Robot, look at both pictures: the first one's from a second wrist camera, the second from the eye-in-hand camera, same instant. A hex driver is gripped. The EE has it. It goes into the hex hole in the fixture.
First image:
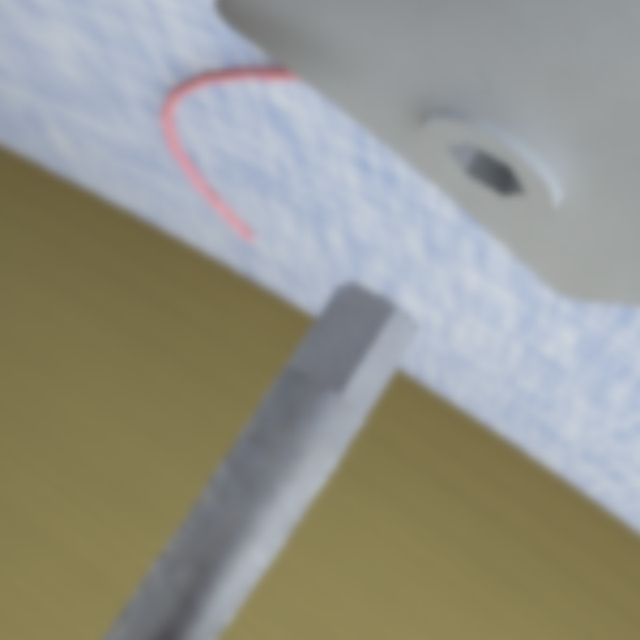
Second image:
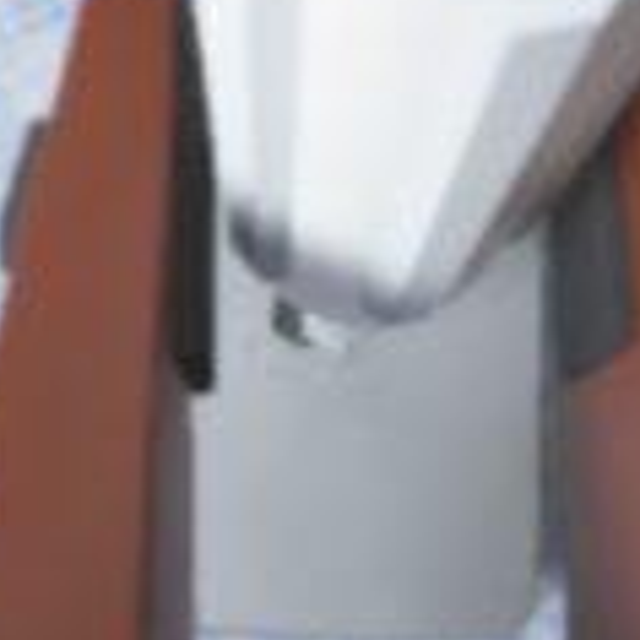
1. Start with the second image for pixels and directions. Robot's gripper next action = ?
Twist the hex driver 4° clockwise, as seen from its back end. Shift the hex driver 3.3 mm left and 3.7 mm toward the top of the picture. Then push it straight in.
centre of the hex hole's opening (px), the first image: [486, 170]
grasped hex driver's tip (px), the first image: [381, 302]
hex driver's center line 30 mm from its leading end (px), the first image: [203, 575]
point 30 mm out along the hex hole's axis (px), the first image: [331, 419]
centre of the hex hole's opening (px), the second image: [304, 314]
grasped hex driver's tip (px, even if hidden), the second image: [338, 315]
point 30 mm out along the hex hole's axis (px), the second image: [310, 260]
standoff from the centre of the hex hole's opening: 18.7 mm
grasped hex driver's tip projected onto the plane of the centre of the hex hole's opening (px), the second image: [331, 343]
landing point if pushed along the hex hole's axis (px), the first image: [478, 143]
